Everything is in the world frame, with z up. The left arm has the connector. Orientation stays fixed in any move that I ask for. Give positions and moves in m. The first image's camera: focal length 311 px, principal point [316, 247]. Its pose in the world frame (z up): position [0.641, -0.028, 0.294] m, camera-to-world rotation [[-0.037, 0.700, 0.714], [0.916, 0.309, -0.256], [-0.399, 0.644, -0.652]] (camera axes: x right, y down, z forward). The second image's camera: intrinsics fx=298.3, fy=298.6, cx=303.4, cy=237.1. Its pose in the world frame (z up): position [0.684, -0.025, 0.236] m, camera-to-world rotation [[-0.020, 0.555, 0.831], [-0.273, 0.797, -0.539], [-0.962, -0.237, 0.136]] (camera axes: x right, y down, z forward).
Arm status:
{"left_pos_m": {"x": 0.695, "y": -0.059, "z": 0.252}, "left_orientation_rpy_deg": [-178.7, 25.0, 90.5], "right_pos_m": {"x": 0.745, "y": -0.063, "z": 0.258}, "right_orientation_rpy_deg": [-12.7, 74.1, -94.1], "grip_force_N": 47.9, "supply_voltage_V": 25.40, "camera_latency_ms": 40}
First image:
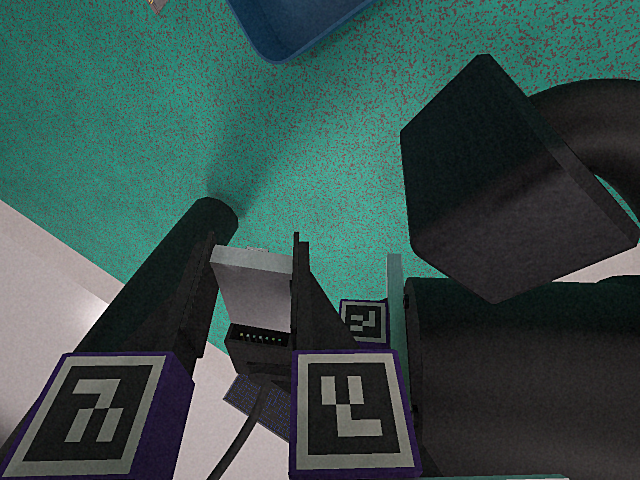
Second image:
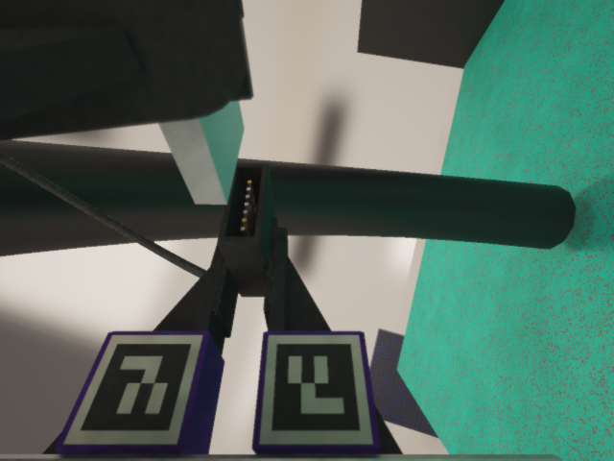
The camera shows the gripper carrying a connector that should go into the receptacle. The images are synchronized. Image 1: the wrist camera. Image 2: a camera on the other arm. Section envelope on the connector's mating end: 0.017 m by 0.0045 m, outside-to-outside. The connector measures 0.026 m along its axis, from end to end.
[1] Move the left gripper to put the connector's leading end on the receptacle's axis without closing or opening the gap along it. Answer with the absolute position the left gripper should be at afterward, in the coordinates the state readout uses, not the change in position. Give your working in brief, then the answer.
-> Now at {"x": 0.695, "y": -0.059, "z": 0.252}
Move by {"x": 0.000, "y": -0.003, "z": -0.001}
x: 0.695 + 0.000 = 0.695
y: -0.059 - 0.003 = -0.062
z: 0.252 - 0.001 = 0.251
Final answer: {"x": 0.695, "y": -0.062, "z": 0.251}
